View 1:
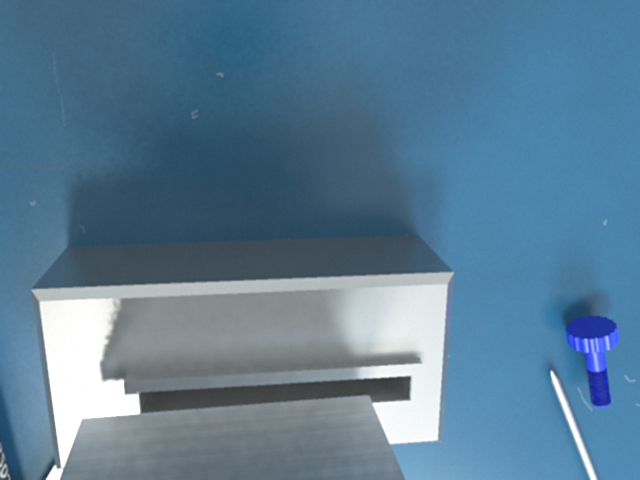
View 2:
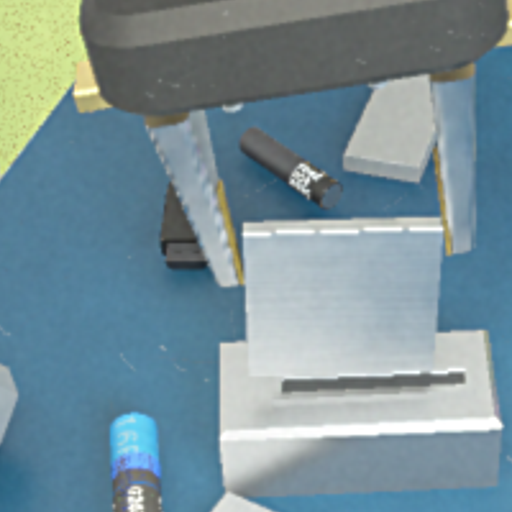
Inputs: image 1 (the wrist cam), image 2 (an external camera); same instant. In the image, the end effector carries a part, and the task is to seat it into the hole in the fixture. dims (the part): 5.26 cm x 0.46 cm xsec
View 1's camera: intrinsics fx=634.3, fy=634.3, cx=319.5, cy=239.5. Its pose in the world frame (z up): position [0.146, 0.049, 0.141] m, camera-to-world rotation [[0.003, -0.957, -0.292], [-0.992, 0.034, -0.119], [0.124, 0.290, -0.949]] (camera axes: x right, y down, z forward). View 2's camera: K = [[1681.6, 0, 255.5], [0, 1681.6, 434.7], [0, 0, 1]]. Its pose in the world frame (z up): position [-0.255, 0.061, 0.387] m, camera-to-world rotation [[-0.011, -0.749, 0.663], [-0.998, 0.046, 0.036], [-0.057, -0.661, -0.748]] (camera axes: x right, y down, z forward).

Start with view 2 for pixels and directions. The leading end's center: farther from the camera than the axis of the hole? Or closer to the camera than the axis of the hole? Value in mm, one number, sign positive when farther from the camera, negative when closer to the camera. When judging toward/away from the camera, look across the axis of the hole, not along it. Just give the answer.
0

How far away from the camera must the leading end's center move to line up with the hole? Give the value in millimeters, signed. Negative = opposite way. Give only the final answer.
0

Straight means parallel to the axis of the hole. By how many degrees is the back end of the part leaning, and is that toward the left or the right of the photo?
2°, toward the right.

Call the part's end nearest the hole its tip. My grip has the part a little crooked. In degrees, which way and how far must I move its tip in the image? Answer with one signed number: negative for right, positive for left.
-2°

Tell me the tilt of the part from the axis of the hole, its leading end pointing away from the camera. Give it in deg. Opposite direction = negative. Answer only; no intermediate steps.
0
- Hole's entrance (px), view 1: (278, 396)
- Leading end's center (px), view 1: (230, 416)
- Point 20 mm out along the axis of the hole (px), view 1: (286, 459)
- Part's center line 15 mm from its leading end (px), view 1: (232, 467)
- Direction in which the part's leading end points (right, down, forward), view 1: [-0.15, -0.29, 0.95]
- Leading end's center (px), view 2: (340, 369)
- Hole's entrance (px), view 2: (373, 381)
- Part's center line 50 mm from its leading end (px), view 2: (342, 238)
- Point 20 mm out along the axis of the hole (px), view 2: (373, 332)
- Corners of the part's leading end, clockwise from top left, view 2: (249, 365), (431, 360), (433, 372), (249, 377)
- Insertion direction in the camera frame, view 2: [0.06, 0.66, 0.75]
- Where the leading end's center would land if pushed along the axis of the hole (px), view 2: (341, 382)
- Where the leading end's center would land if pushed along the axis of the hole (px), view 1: (230, 399)
